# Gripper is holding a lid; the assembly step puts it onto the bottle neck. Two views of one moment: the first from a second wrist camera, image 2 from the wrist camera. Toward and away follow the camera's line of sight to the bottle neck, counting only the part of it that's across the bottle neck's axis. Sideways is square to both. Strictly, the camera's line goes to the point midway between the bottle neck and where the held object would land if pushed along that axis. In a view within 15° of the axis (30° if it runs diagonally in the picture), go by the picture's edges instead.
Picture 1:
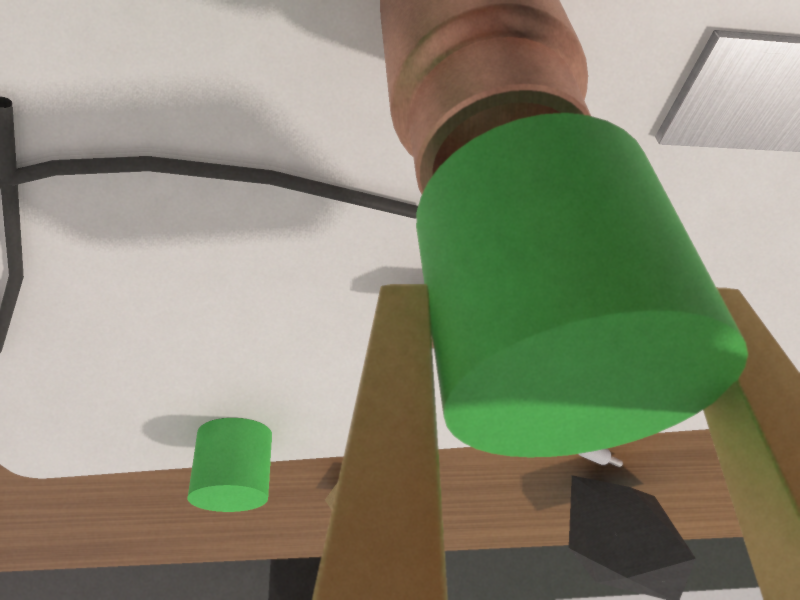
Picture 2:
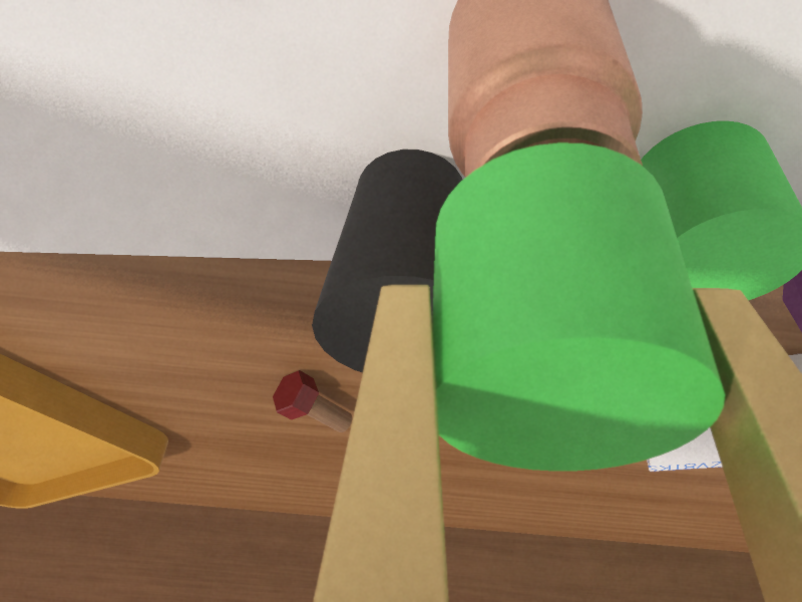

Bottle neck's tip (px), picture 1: x=506, y=167
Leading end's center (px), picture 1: x=530, y=211
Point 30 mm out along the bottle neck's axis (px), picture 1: x=550, y=326
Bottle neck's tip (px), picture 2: x=552, y=197
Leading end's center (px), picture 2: x=546, y=233
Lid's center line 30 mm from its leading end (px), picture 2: x=568, y=411
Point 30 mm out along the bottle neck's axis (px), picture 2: x=577, y=353
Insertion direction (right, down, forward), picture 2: [0.05, -0.79, 0.61]
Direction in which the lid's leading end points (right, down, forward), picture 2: [0.07, -0.79, 0.61]
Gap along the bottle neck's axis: 9.0 mm
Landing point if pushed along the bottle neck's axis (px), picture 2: x=541, y=193
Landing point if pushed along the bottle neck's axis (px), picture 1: x=518, y=170

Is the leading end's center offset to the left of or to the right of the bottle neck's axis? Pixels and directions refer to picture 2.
Left

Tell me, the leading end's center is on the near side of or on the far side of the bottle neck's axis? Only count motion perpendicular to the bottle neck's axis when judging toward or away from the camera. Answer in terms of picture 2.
Near side

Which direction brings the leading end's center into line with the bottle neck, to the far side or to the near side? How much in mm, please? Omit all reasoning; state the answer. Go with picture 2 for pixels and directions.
Far side, 1.3 mm

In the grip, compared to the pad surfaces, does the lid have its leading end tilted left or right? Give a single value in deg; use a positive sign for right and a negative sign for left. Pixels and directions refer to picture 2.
+4

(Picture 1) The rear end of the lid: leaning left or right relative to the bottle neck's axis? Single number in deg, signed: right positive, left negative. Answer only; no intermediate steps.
+1
